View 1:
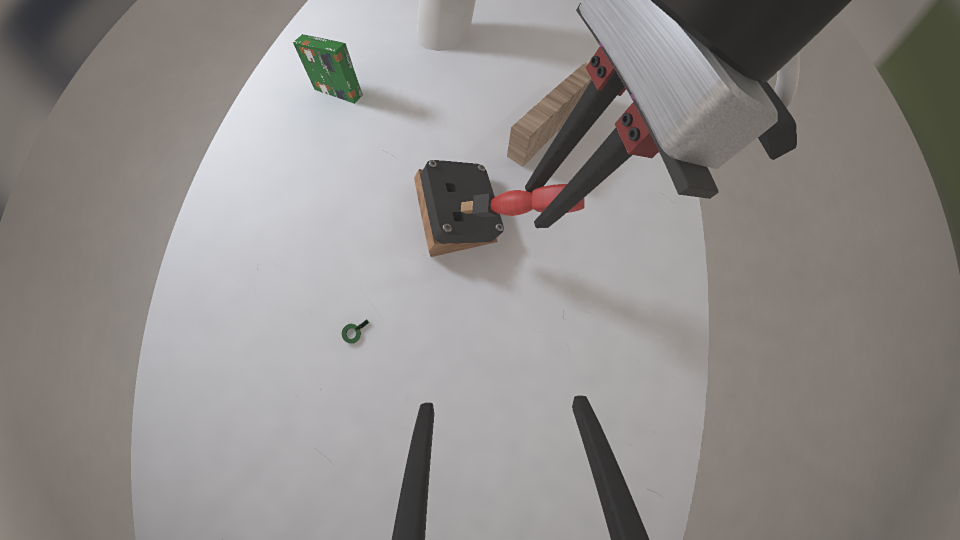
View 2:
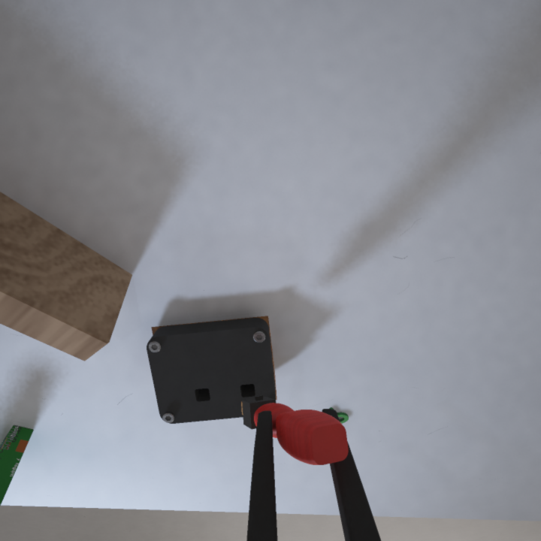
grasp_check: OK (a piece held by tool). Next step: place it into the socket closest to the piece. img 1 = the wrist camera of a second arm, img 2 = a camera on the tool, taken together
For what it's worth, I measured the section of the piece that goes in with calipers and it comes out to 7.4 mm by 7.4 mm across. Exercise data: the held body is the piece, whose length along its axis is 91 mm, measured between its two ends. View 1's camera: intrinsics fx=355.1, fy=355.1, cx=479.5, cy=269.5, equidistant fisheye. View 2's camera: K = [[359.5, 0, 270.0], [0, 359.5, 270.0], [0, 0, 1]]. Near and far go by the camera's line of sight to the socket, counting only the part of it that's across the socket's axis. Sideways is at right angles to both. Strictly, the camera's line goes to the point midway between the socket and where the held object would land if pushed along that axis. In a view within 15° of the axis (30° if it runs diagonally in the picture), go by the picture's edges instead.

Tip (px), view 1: (463, 208)
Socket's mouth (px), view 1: (458, 216)
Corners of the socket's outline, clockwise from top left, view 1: (452, 211), (461, 211), (464, 221), (454, 221)
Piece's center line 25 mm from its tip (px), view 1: (491, 205)
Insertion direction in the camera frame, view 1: [-0.45, 0.37, 0.81]
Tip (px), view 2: (247, 407)
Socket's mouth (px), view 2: (247, 390)
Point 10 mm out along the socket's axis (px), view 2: (247, 400)
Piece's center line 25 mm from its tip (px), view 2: (262, 413)
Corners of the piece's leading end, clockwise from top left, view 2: (240, 401), (253, 399), (254, 413), (241, 415)
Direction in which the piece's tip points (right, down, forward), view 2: [-0.36, 0.21, 0.91]
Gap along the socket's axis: 14 mm
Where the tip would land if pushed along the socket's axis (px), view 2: (248, 392)
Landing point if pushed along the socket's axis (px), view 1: (456, 216)

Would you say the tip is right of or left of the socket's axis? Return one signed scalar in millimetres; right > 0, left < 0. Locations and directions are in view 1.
-1

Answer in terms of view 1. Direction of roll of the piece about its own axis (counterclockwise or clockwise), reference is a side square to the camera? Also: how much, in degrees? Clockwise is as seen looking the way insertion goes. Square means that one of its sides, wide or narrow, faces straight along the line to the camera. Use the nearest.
Hard to tell from this view: probably between 35 degrees clockwise and 3 degrees clockwise. I'd look again from closer, or from another side.

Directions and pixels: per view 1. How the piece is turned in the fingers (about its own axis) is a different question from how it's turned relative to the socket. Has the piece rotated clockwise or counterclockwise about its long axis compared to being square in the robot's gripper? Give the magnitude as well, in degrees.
3 degrees counterclockwise

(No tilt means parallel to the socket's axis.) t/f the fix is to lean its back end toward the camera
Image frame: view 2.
false
